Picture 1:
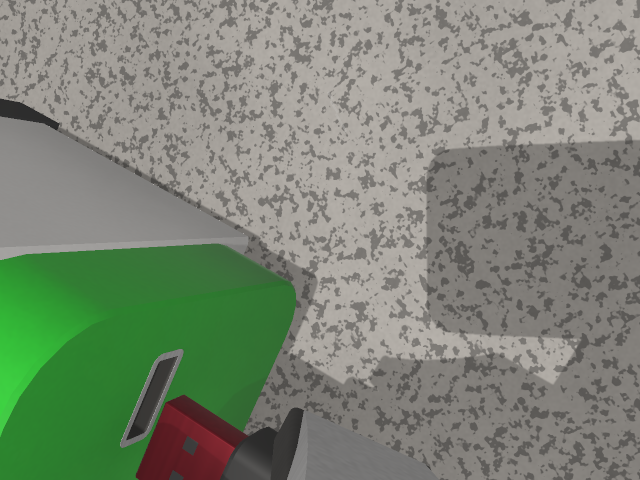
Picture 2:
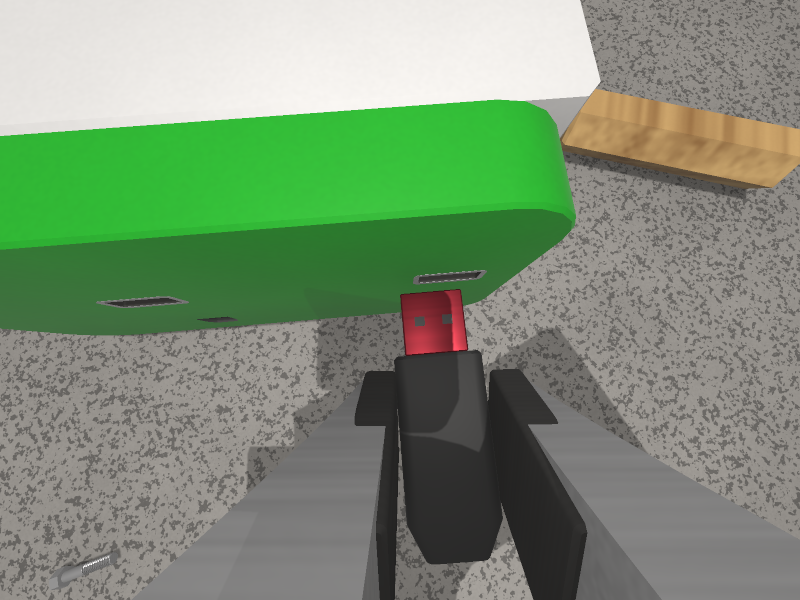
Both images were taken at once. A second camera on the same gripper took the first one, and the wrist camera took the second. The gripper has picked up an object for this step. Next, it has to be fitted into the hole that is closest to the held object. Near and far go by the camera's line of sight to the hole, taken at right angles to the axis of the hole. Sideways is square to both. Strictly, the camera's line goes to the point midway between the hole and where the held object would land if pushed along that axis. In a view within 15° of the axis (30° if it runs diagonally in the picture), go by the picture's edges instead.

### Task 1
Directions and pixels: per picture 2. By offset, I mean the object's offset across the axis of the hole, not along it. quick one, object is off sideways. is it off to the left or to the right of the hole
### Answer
to the left
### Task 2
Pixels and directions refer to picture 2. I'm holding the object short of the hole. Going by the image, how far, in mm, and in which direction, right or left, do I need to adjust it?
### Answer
4.2 mm, right
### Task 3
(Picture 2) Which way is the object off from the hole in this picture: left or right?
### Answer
left
